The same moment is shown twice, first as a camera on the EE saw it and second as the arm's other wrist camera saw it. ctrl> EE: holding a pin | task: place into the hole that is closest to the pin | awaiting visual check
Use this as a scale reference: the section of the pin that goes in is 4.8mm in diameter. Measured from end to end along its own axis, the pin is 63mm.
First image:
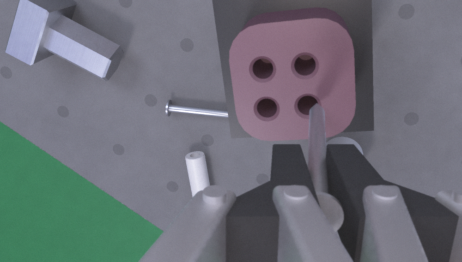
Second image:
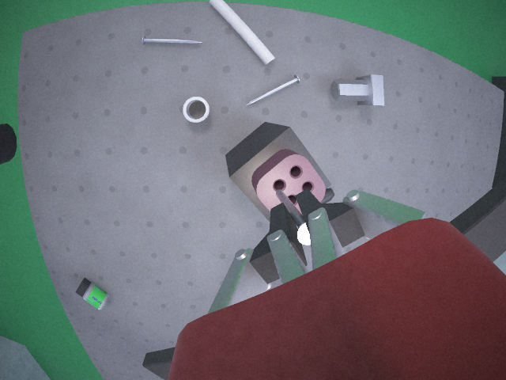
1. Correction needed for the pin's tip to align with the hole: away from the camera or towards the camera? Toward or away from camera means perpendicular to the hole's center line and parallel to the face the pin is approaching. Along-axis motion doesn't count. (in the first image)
Away

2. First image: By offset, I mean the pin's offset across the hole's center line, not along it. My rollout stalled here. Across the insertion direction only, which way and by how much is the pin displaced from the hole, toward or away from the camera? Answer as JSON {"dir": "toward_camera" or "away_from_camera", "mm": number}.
{"dir": "toward_camera", "mm": 1.2}

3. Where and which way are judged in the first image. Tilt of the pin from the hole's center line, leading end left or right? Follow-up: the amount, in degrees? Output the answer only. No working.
0.0 degrees

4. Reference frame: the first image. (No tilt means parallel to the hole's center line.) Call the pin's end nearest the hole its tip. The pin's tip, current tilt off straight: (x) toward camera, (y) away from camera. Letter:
x

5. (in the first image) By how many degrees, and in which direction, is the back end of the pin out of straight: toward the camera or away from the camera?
2.2°, away from the camera

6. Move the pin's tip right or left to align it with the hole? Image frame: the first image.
Left
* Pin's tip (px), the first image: [316, 104]
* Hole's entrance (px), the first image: [307, 106]
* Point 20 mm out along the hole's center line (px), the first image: [306, 129]
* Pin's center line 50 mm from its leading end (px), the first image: [317, 183]
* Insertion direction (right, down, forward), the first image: [0.16, -0.38, 0.91]
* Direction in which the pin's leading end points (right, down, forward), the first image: [0.16, -0.42, 0.90]
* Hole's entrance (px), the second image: [279, 185]
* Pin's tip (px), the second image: [277, 190]
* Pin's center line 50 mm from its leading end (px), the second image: [300, 221]
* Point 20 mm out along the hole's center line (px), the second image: [288, 195]
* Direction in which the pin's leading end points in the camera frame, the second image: [-0.12, -0.27, 0.96]
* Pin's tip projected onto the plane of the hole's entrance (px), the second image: [276, 189]
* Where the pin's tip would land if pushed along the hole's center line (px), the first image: [316, 103]
